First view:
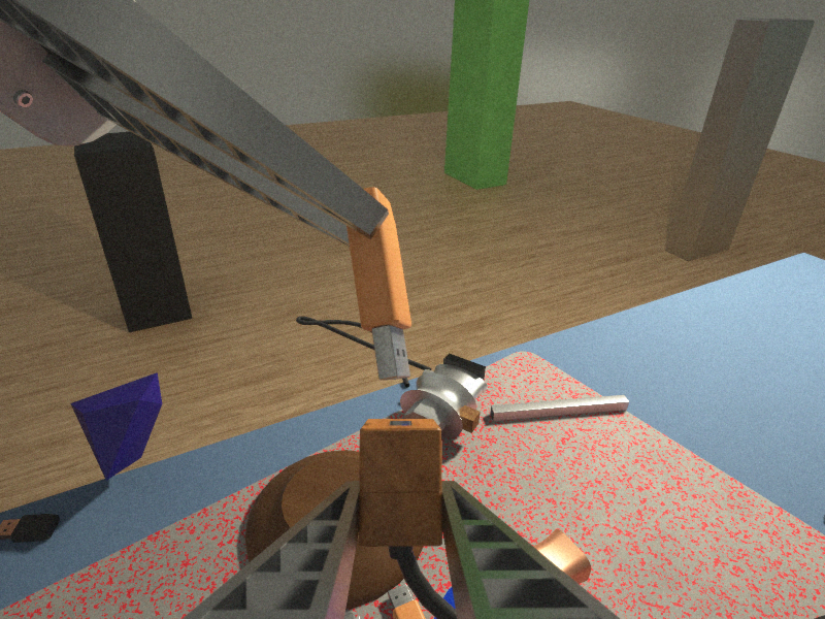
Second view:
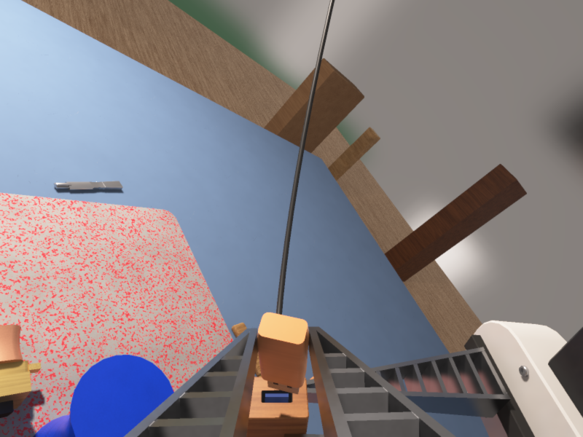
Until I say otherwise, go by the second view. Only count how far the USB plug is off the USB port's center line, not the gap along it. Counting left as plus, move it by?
3 mm

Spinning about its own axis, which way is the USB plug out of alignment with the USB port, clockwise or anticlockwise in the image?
It's out clockwise.

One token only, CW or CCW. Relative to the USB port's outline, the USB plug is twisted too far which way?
CW

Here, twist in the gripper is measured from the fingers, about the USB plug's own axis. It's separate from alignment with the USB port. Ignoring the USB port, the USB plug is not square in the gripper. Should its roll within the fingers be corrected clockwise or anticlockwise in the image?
Anticlockwise

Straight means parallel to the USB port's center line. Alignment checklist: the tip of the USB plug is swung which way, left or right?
right

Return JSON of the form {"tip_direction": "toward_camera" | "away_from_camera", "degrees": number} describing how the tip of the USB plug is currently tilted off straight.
{"tip_direction": "away_from_camera", "degrees": 9}

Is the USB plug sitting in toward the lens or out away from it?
in

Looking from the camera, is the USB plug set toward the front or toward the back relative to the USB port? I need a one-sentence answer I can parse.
It is set toward the front.

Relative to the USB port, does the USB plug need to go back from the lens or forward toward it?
Back from the lens, 1 mm.
